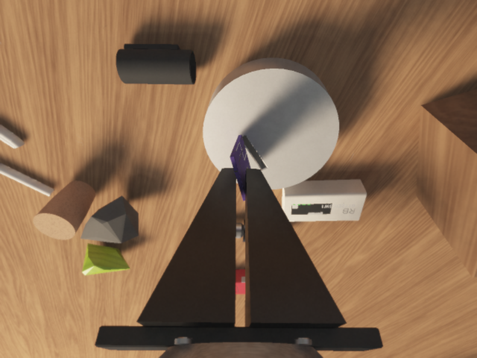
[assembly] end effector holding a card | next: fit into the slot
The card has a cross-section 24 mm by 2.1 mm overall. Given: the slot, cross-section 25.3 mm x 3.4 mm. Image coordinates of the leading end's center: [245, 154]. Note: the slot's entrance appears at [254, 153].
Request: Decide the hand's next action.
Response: Tilt the card's tail end 4.3° right and 11.1° away from the camera, pivoting on its leading end. Turn it 15.7° counterclockwise, as seen from its tail end. Shift the card 5.0 mm right and 0.9 mm away from the camera. Then slide it straight in.

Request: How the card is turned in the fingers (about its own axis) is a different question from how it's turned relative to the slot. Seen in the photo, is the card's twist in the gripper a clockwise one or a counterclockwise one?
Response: It's a counterclockwise twist.

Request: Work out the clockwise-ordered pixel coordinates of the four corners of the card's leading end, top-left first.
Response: [238, 135], [241, 134], [252, 172], [248, 173]

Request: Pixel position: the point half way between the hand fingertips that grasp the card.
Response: [240, 172]

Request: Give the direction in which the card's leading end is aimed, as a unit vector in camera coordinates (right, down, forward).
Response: [0.11, -0.48, 0.87]

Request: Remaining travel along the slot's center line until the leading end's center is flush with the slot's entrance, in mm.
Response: 2.6 mm

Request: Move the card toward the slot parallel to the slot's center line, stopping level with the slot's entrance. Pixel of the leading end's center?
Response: [245, 152]

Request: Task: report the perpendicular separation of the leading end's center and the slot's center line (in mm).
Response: 5.1
